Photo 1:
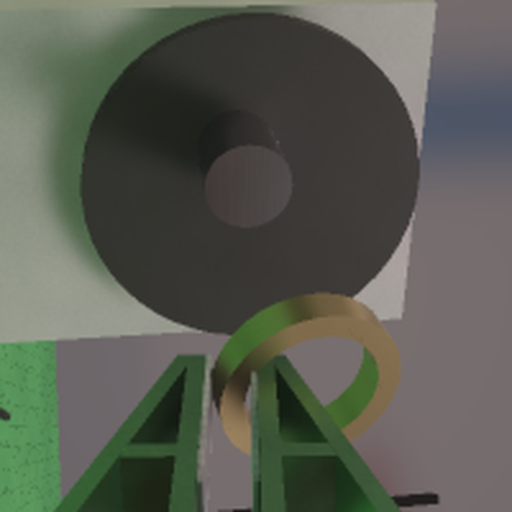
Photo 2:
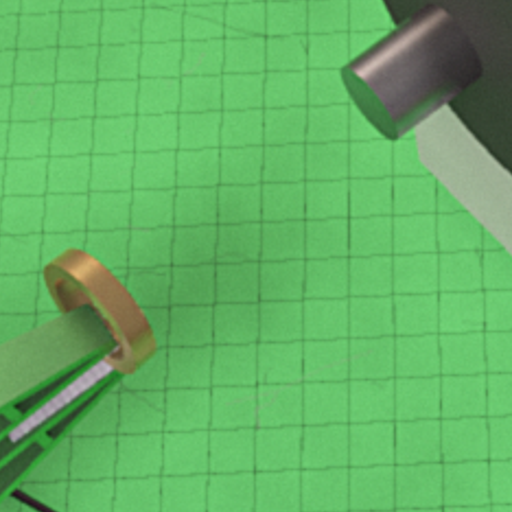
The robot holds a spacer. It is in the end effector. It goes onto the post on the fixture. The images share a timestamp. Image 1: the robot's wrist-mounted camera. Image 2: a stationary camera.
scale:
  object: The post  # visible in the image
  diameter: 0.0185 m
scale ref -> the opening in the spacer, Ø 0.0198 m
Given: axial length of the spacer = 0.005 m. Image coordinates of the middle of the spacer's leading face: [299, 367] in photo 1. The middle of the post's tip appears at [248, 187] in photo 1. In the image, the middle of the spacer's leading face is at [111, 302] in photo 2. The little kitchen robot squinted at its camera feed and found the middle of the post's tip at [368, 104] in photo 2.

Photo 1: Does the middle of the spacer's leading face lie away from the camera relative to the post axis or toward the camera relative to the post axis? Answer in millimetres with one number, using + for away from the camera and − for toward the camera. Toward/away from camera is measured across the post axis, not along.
0.4
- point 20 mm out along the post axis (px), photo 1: [262, 228]
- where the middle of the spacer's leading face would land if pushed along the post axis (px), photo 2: [371, 108]
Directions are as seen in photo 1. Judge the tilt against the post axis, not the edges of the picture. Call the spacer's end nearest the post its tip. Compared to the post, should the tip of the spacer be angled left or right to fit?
Right.
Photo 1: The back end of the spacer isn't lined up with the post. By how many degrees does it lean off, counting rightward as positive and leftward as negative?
+7.2°
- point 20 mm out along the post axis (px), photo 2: [290, 162]
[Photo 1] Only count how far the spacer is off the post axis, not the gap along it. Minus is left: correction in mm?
0.9 mm
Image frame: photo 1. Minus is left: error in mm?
-0.9 mm
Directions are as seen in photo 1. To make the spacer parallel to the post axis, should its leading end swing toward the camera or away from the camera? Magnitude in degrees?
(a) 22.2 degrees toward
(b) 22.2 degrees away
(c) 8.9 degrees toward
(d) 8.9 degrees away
d
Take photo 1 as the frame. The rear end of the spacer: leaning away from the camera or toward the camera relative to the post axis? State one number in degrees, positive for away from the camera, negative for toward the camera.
8.9
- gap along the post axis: 64.8 mm
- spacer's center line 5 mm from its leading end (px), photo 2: [91, 318]
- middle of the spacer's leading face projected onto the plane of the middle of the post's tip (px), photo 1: [245, 190]
